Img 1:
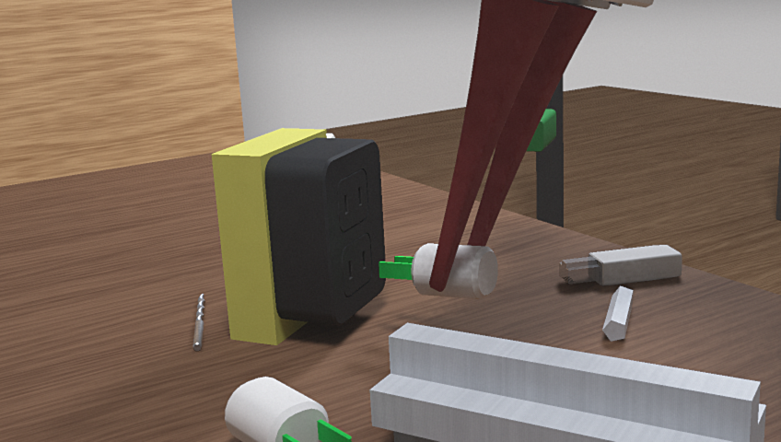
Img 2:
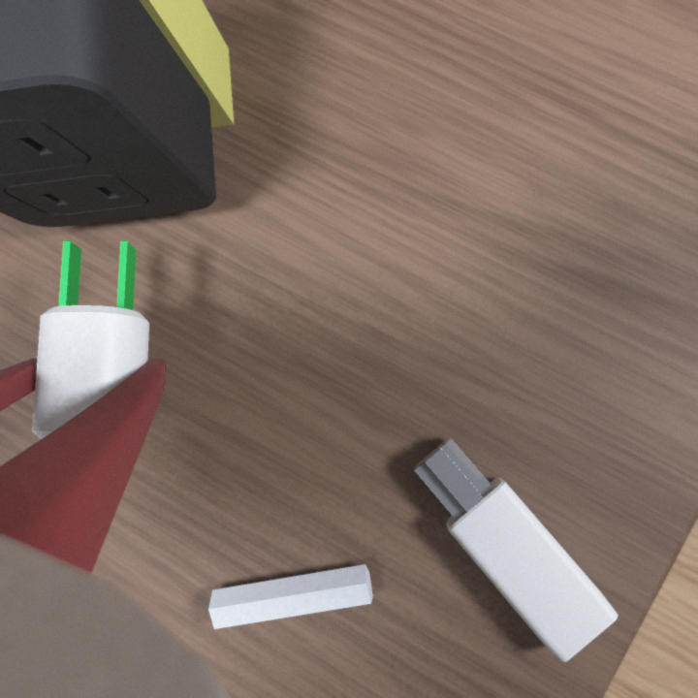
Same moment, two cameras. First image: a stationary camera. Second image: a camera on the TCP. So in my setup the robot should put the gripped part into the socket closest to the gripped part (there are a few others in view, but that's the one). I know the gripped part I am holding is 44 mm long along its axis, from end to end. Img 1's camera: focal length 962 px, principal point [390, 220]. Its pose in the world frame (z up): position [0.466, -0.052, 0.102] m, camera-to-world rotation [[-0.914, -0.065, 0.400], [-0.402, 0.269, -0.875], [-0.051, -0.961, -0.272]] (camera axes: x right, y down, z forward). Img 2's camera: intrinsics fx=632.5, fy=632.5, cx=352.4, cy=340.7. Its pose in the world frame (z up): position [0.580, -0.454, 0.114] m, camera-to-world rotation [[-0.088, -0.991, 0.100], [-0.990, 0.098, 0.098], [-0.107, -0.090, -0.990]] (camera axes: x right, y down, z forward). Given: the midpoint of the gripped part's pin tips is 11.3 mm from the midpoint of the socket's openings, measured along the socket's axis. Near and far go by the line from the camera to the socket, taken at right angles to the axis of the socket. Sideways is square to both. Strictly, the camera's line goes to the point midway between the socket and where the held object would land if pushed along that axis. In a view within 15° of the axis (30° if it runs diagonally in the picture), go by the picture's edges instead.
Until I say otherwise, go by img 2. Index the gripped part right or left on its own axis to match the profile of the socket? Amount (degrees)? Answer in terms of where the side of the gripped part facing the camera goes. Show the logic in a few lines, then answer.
Across its leading end, its midline runs from [69, 243] to [132, 244]
Matched to the socket, that would run from [71, 244] to [130, 242]
So it's rolled about 7° right
Final answer: Left, 7 degrees
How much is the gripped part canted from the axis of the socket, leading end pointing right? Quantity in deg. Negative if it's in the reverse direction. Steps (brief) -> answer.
Leading end at [100, 243]
30 mm back along its center line: [92, 375]
If it were straight, that would be at [107, 375]
The difference has a component of 14.6 px left
At about 4.85 px/mm, that's 14.6 / 4.85 = 3.0 mm
Its rear end leans asin(3.0 / 30) = 6° that way, so its leading end points right
Final answer: 6
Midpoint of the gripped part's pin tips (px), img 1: [387, 266]
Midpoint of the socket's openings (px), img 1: [357, 264]
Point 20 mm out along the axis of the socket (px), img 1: [403, 268]
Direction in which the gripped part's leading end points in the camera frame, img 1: [-0.87, -0.03, 0.49]
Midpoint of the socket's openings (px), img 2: [79, 196]
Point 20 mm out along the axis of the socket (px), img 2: [83, 282]
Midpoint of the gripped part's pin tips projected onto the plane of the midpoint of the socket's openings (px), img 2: [98, 195]
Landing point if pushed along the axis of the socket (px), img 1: [361, 264]
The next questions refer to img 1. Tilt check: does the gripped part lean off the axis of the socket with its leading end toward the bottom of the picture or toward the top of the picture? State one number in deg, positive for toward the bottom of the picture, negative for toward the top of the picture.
1
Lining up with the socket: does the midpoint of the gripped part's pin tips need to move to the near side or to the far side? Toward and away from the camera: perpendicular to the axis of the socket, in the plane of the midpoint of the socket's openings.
Near side
